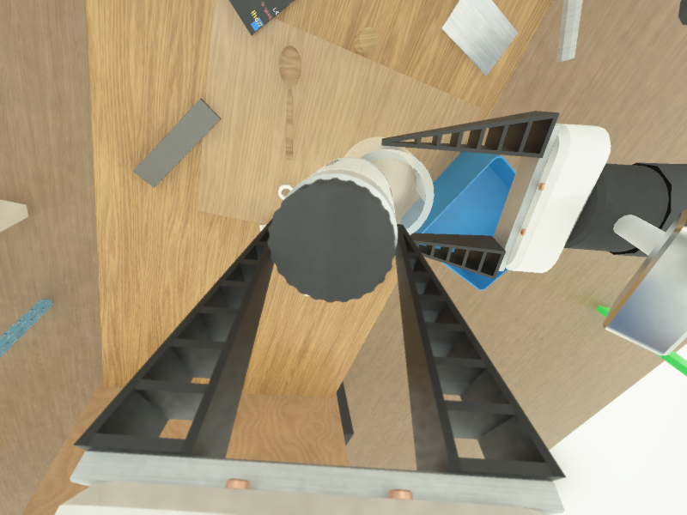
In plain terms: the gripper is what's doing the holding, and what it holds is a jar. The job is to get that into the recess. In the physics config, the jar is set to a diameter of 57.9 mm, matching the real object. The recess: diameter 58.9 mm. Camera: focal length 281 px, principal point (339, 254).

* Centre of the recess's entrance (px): (384, 200)
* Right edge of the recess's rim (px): (425, 191)
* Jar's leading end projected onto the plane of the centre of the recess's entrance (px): (350, 197)

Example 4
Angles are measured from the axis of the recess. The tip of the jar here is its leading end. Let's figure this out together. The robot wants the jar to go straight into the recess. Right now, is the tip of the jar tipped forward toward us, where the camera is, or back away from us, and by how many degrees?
Back away from us, 6 degrees.

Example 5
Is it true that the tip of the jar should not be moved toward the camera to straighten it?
No

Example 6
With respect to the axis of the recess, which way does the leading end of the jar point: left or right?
Right

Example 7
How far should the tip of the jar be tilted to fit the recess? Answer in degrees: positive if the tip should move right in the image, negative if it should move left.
-5°

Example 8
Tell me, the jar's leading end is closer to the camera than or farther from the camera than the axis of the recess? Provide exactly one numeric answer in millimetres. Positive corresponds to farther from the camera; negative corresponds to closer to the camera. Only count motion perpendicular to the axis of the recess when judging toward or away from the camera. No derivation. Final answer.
-7.6
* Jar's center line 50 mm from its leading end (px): (341, 221)
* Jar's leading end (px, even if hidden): (350, 199)
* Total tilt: 8°
